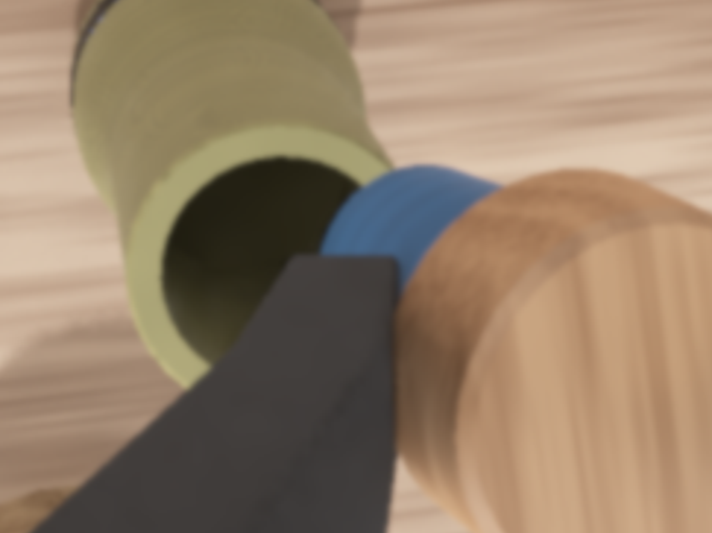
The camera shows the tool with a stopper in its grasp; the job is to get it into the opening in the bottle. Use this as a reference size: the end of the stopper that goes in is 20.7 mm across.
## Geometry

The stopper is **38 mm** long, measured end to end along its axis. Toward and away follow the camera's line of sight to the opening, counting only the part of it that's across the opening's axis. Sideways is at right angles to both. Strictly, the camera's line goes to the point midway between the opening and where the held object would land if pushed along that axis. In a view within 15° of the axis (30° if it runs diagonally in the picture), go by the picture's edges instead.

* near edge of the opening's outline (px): (229, 167)
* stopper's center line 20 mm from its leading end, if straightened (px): (459, 341)
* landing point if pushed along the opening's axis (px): (393, 229)
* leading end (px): (416, 267)
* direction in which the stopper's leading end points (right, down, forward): [-0.45, -0.30, 0.84]
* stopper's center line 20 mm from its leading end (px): (526, 335)
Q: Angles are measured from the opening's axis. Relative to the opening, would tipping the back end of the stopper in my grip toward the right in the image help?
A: No
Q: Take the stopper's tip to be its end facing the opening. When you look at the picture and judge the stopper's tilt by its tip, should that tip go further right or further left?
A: The tip should go further right.
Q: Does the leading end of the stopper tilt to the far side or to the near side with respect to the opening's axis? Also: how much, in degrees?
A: 7° to the near side
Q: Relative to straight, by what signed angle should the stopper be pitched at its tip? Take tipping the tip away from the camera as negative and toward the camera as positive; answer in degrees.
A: -7°
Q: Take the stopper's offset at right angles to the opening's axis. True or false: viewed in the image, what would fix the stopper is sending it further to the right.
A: False
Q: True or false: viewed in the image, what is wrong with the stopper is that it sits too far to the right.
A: True
